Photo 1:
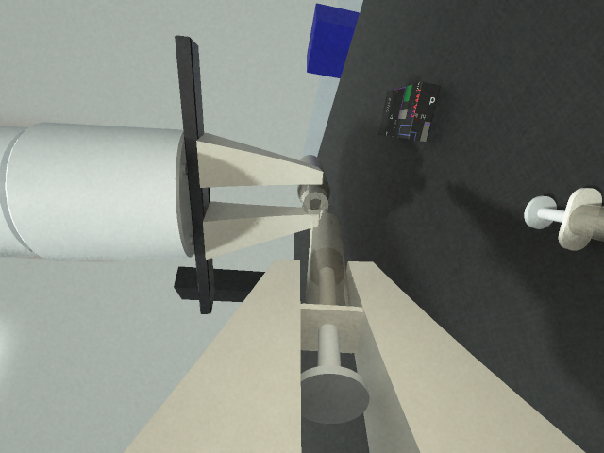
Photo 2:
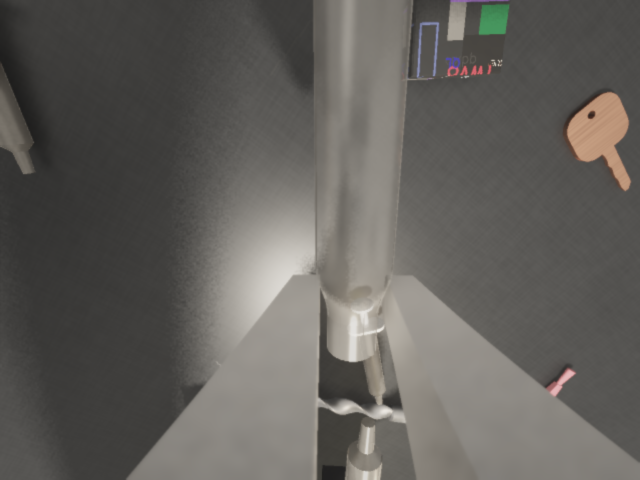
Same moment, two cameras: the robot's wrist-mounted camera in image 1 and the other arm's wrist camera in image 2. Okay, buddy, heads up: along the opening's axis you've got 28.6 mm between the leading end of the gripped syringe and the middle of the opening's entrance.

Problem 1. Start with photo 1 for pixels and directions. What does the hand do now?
Swing the gripped syringe's tail end 4° to the right and 2° toward the viewer, pivoting on its tip. Move the gripped syringe 3.5 mm to the left and 5.4 mm away from the viewer. Then guide it straight in.

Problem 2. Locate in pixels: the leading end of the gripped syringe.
[325, 213]

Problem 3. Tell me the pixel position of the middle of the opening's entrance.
[315, 204]

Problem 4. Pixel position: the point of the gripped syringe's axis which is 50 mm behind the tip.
[327, 290]

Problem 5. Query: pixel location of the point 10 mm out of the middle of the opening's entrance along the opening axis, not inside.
[316, 211]

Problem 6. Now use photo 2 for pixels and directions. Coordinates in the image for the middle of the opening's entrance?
[351, 345]

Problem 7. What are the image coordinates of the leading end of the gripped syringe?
[368, 422]

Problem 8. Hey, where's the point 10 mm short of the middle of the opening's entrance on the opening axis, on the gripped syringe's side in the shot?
[350, 376]

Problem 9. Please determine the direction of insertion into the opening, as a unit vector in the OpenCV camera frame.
[0.01, -0.96, -0.29]

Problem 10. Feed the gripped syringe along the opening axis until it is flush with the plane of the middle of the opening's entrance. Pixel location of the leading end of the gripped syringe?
[373, 340]

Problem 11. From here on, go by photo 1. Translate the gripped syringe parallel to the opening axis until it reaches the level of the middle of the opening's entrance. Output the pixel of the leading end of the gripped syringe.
[320, 193]
